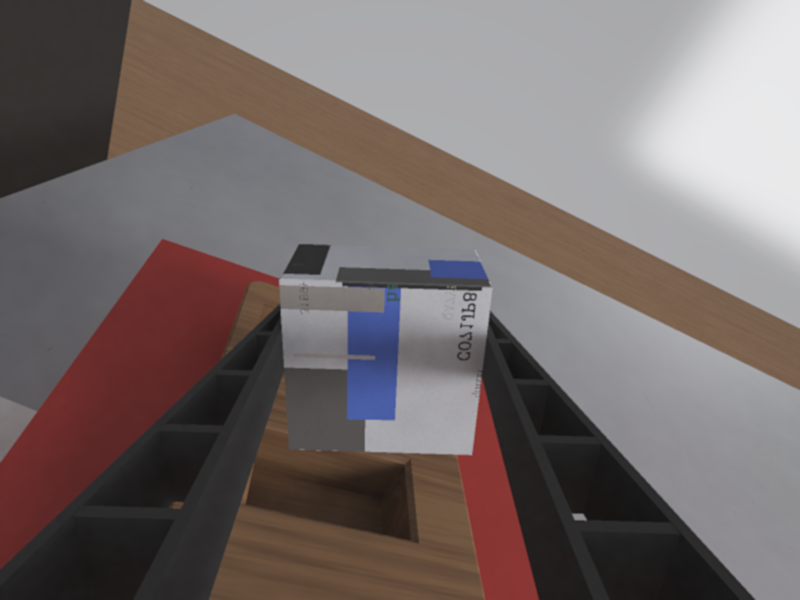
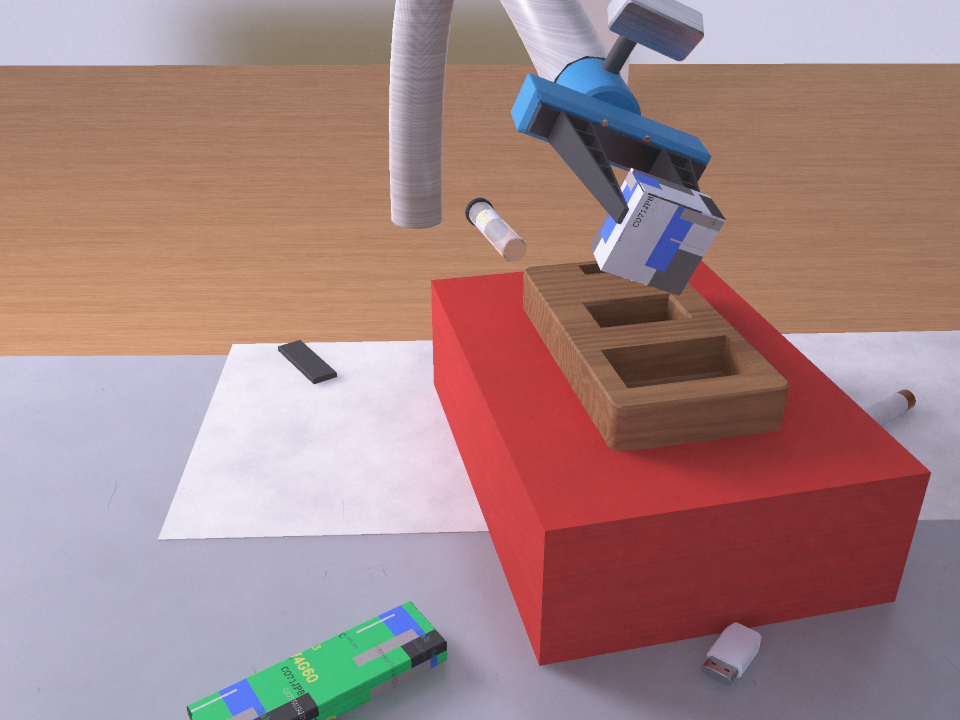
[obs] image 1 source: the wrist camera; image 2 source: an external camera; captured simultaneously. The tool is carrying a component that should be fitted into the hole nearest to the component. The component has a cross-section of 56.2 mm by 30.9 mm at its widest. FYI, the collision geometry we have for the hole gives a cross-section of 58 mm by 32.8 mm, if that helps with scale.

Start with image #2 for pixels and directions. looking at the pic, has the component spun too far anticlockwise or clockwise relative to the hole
clockwise

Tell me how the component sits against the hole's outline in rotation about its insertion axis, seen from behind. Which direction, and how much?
Clockwise, 5 degrees

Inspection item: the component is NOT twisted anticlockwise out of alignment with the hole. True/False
True

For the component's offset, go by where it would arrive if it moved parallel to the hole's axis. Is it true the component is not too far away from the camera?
Yes

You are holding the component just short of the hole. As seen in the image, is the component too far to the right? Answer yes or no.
No

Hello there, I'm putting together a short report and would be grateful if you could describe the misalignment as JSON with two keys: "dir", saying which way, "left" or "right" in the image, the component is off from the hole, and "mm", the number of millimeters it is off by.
{"dir": "left", "mm": 3.7}

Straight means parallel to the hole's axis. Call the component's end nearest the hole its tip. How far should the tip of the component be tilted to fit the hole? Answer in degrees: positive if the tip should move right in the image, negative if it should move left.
+23°
